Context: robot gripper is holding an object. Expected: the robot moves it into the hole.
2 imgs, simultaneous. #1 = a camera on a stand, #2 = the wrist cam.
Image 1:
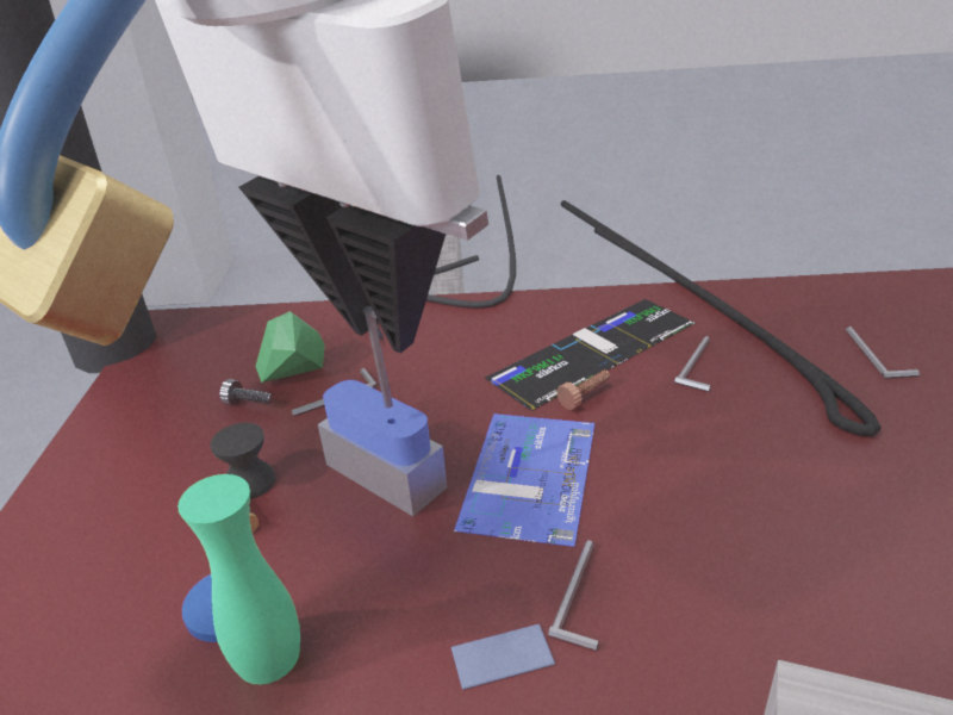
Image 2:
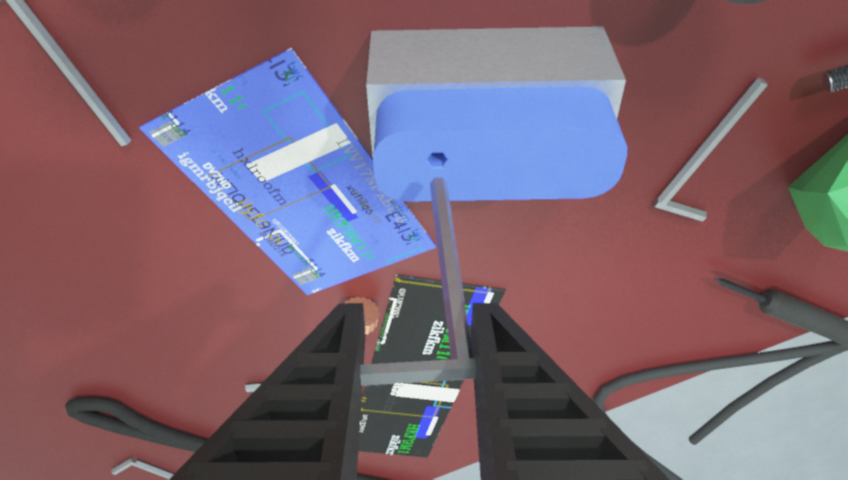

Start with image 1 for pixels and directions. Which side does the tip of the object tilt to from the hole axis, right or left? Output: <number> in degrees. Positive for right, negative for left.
2.5
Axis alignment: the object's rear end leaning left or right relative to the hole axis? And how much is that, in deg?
Left, 2.5 deg
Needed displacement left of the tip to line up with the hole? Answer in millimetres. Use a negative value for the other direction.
-0.5
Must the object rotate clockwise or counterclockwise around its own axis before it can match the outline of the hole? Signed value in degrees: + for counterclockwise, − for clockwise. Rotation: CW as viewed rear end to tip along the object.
1.0
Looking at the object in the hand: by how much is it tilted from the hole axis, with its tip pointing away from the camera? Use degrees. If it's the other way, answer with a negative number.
-2.4
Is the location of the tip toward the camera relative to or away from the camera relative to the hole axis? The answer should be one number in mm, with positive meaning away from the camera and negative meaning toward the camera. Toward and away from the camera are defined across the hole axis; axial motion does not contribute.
-0.4
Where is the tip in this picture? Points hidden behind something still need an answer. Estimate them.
x=389, y=406
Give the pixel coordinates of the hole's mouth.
x=392, y=420
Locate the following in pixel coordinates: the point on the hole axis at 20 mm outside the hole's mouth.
x=386, y=384
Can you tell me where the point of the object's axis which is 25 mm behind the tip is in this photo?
x=379, y=358
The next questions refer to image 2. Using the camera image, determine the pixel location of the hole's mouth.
x=437, y=160
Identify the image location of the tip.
x=438, y=182
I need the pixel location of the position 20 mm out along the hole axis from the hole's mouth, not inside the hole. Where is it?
x=439, y=220
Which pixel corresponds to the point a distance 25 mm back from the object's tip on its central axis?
x=449, y=266
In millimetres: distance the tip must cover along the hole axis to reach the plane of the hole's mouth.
8.5 mm
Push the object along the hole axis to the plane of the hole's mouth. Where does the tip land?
x=437, y=158
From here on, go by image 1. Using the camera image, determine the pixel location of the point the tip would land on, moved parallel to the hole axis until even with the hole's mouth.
x=391, y=421
